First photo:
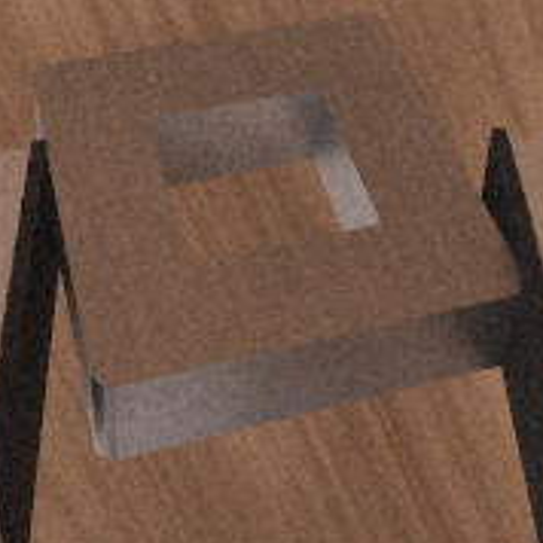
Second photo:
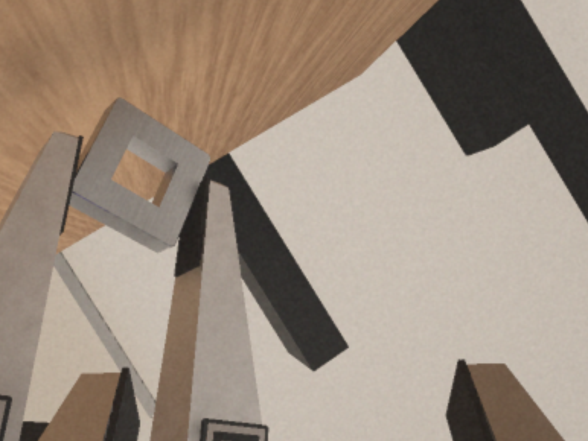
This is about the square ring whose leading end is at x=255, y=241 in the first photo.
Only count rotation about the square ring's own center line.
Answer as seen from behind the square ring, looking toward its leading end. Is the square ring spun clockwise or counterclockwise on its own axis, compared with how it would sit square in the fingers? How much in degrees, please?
14° counterclockwise
